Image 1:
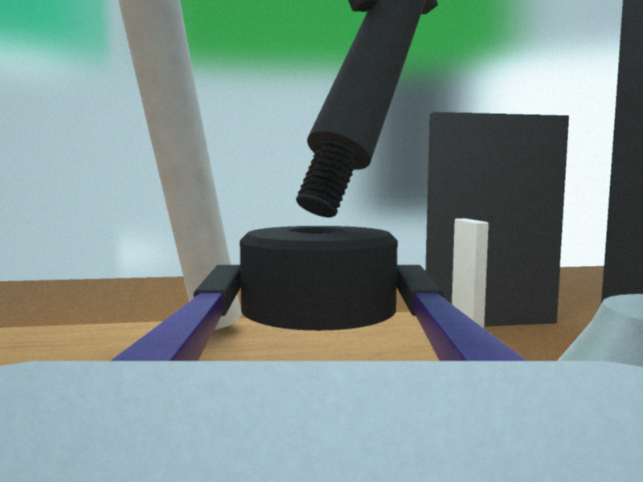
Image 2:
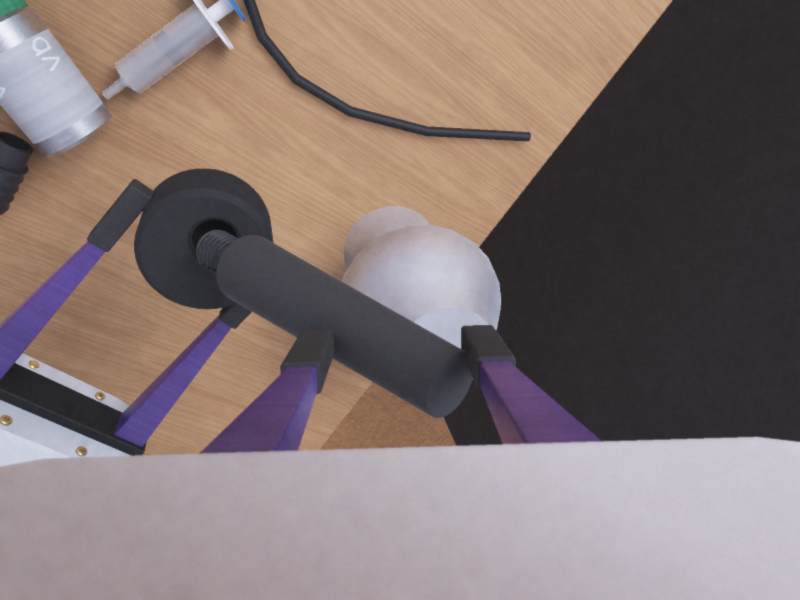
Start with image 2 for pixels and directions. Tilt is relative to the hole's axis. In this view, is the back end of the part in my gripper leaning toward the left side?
No
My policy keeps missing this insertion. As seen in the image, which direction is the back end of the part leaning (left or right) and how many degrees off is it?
Right, 30.4 degrees
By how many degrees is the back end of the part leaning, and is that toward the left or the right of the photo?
30.4°, toward the right.
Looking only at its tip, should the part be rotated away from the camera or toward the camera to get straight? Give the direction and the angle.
Toward the camera, 8.8°
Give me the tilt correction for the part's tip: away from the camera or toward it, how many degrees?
Toward the camera, 8.8°
